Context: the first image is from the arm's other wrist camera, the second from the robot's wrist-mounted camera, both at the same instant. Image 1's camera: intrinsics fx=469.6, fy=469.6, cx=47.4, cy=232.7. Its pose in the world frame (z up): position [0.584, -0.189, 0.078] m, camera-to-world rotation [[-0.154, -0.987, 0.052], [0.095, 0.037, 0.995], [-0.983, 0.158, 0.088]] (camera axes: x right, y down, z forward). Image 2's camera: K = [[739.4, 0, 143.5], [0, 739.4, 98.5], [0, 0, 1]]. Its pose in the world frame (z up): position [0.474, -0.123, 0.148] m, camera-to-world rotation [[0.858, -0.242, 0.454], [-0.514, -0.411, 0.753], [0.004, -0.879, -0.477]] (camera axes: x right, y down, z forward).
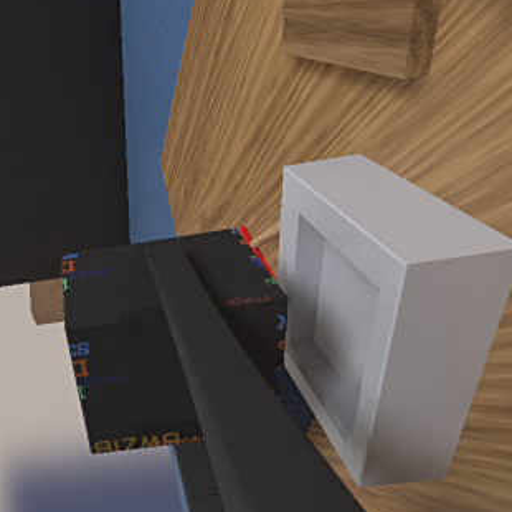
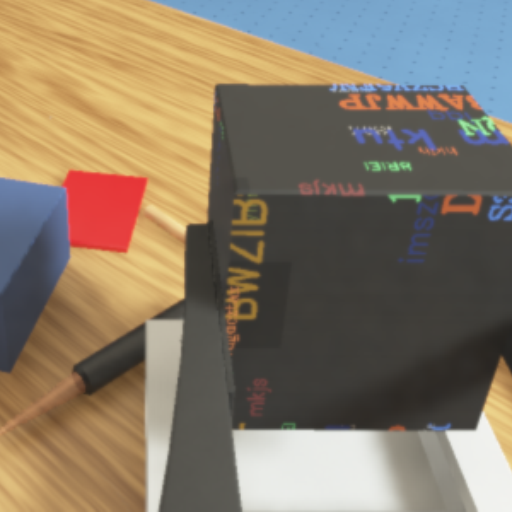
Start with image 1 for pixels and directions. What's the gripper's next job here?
It's lined up and straight, so guide it straight in.

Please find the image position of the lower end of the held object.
[257, 326]

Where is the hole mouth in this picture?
[319, 322]

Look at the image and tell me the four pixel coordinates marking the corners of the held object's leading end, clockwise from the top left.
[237, 229], [288, 298], [278, 429], [236, 346]

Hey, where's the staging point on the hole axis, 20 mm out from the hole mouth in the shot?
[244, 333]

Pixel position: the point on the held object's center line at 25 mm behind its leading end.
[165, 339]

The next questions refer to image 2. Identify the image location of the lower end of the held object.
[325, 356]

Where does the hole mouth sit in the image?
[311, 417]

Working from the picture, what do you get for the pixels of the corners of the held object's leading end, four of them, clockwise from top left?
[205, 296], [412, 297], [471, 430], [218, 429]

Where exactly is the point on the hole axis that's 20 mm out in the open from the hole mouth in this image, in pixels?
[323, 345]

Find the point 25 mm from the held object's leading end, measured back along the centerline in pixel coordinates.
[342, 255]

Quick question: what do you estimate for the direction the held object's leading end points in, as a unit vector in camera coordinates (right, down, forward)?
[-0.01, 0.88, 0.48]

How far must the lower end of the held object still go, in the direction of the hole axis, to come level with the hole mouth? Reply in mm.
16 mm

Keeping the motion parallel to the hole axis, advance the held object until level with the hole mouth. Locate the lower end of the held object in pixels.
[315, 413]

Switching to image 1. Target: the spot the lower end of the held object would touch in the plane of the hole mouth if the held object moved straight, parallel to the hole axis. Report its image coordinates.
[318, 318]
